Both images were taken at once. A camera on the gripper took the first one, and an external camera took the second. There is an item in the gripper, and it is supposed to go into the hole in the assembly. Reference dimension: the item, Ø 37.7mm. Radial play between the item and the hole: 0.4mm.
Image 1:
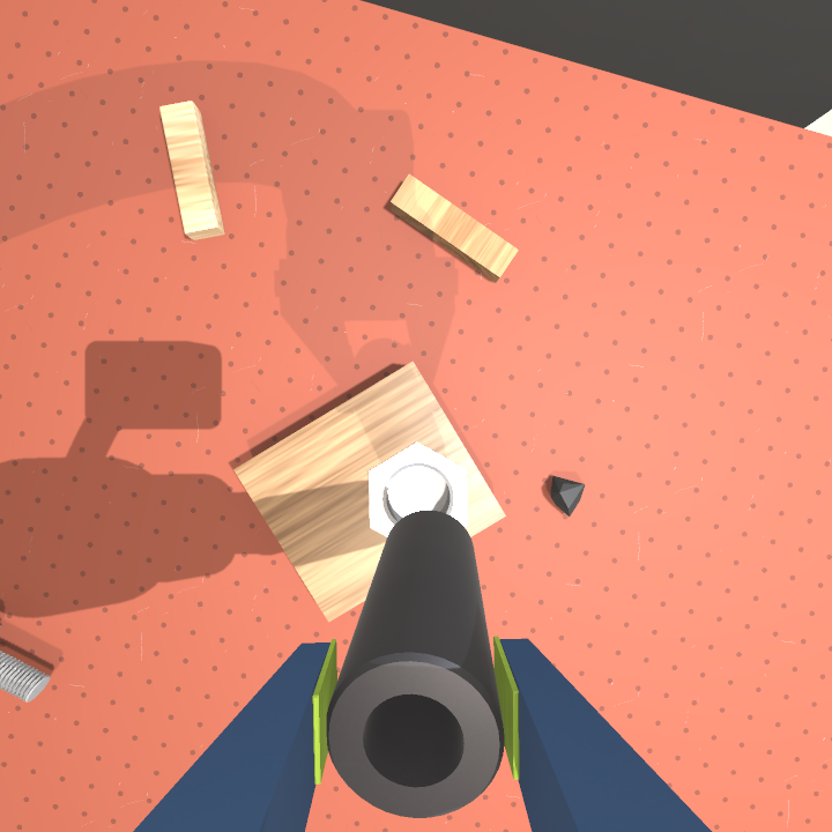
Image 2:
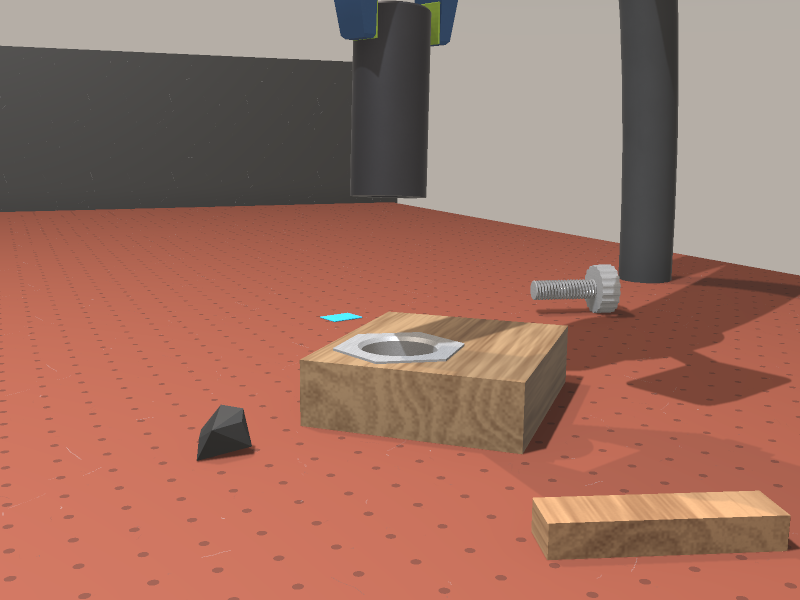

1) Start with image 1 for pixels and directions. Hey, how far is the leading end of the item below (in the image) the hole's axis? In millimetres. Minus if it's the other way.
+5.9

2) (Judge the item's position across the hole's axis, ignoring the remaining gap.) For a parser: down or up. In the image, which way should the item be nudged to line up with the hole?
up

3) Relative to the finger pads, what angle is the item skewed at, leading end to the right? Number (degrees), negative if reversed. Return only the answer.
+4.5

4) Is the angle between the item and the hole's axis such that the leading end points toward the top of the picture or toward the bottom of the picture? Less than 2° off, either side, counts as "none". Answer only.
up

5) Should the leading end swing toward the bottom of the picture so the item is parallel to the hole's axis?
yes

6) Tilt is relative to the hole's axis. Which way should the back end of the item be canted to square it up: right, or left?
It should be canted right.

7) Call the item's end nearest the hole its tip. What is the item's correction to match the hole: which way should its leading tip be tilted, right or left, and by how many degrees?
Left, 4.5 degrees

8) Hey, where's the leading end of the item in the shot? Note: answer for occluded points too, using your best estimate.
(429, 553)

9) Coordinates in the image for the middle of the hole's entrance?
(418, 498)

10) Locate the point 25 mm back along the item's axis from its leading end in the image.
(426, 583)

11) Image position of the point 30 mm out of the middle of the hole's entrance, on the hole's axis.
(419, 511)

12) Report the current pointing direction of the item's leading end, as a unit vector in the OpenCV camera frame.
[0.07, -0.10, 0.99]

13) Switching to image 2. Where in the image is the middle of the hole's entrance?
(399, 345)

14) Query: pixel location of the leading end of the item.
(388, 196)

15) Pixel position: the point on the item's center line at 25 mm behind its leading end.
(389, 145)

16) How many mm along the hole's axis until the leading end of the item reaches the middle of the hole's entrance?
74.8 mm

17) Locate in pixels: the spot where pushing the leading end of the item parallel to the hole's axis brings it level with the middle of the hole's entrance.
(387, 344)

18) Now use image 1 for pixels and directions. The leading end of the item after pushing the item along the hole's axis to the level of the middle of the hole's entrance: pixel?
(424, 508)

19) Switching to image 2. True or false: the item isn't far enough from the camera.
False

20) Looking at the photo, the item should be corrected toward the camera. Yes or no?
Yes
